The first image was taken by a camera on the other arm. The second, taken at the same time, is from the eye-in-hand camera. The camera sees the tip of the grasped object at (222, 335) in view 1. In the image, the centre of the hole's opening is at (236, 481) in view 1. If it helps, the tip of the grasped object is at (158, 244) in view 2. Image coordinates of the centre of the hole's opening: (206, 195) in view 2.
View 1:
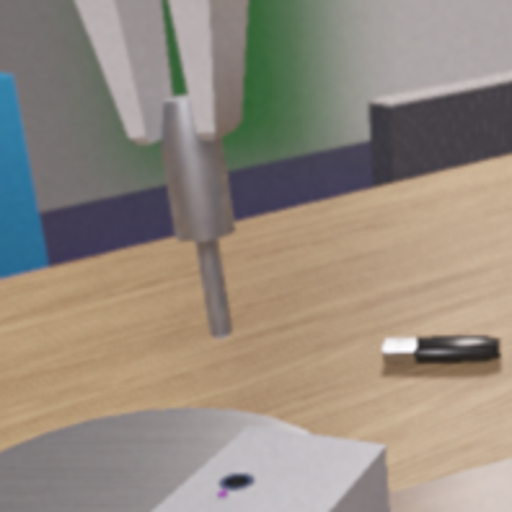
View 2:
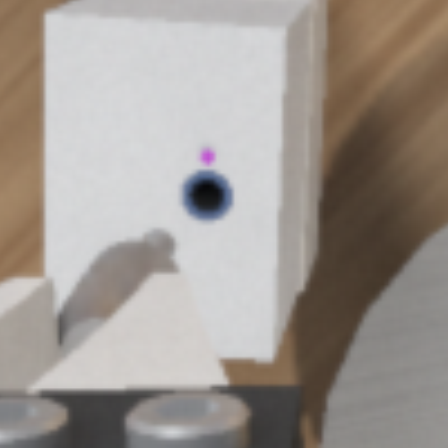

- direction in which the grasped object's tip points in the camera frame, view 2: [-0.04, -0.26, 0.97]
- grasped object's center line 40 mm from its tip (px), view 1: (183, 98)
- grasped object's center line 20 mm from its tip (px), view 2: (131, 293)
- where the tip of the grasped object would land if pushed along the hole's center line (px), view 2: (198, 191)
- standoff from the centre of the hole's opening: 28.9 mm
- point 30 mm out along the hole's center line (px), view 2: (166, 252)
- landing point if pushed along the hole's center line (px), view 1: (240, 483)
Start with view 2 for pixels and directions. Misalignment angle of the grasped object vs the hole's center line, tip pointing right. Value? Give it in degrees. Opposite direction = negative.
-2
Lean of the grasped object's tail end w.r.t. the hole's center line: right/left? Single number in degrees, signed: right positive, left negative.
2
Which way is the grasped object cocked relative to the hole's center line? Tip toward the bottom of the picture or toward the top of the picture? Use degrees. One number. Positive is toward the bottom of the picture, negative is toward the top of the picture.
0
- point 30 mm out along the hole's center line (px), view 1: (217, 327)
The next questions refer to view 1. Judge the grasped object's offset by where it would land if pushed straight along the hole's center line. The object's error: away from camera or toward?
Toward the camera.
